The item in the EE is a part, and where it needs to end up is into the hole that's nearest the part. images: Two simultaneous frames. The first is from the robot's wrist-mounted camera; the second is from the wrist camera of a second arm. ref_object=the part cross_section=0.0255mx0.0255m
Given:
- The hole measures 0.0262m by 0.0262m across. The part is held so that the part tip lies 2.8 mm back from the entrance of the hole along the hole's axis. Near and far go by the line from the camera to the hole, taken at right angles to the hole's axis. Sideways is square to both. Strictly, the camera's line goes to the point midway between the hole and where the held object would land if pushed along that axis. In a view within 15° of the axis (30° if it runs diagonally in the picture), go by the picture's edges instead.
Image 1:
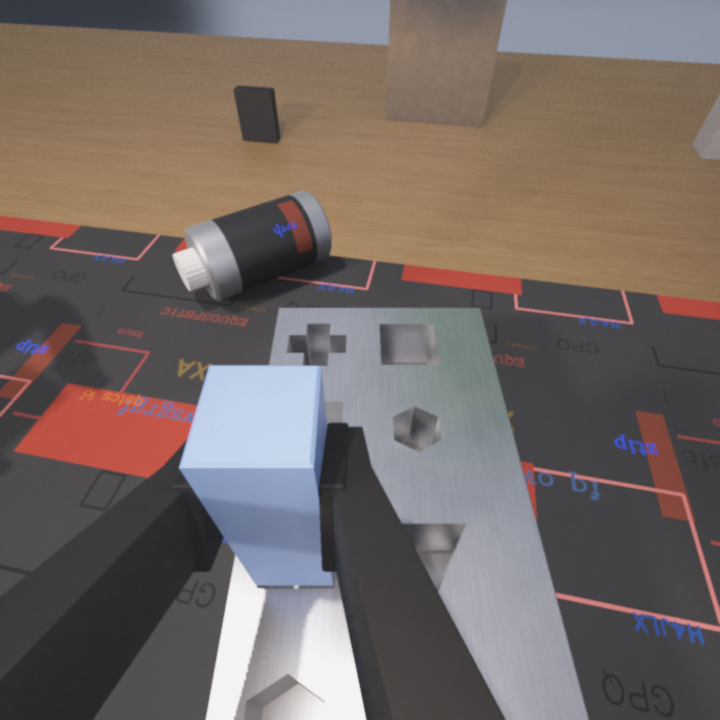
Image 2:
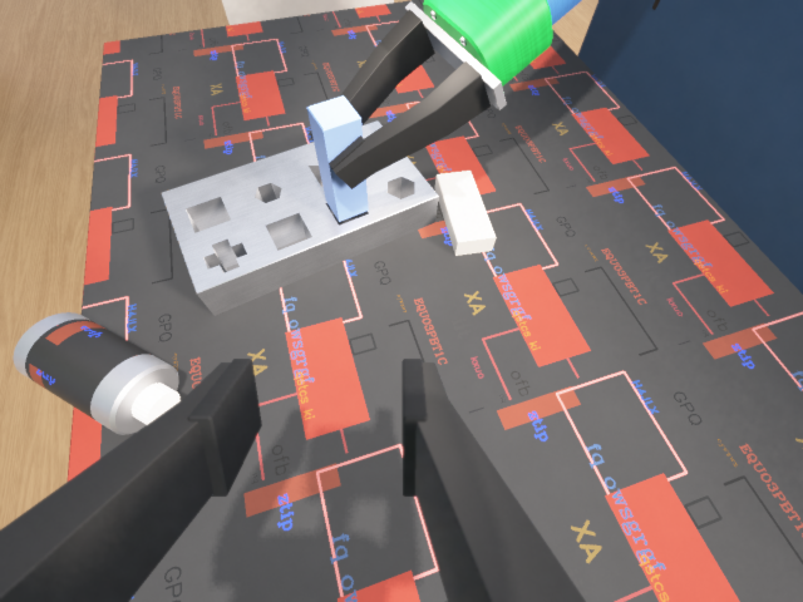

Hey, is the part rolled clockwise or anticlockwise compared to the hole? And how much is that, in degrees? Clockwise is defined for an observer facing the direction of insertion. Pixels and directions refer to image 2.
0°
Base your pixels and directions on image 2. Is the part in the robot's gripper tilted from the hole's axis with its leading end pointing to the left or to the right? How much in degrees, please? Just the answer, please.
0°
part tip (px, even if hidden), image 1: (297, 546)
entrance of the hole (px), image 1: (299, 547)
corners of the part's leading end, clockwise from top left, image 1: (268, 512), (333, 512), (330, 583), (258, 583)
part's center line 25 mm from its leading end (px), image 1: (289, 518)
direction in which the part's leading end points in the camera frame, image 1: [0.00, 0.66, 0.75]
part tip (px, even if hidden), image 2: (347, 206)
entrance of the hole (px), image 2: (347, 208)
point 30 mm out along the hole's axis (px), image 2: (343, 180)
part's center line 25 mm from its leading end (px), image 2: (343, 182)
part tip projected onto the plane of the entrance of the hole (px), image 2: (347, 208)
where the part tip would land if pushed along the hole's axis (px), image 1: (298, 548)
